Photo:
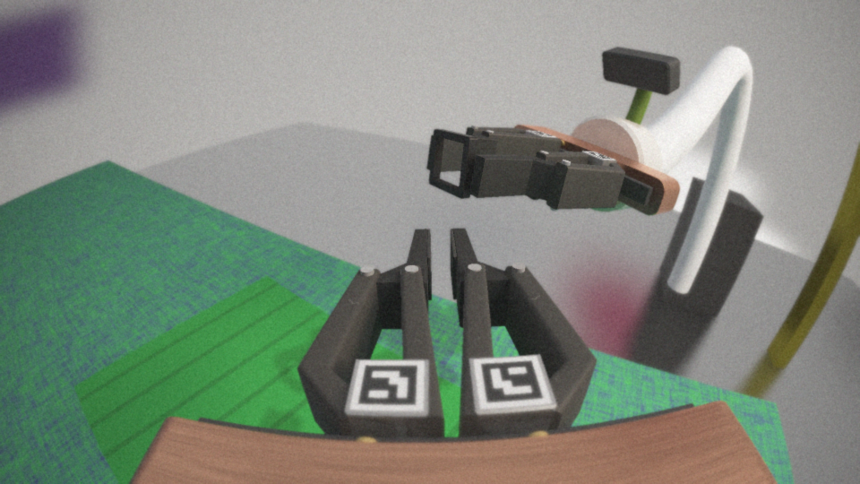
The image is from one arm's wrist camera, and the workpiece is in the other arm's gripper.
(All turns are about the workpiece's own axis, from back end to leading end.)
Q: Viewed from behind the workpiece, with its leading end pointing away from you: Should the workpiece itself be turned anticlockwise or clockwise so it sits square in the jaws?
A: anticlockwise
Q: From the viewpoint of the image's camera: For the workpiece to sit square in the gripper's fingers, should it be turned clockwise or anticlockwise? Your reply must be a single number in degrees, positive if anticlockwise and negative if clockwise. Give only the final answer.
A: -5
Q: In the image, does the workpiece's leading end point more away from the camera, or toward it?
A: toward
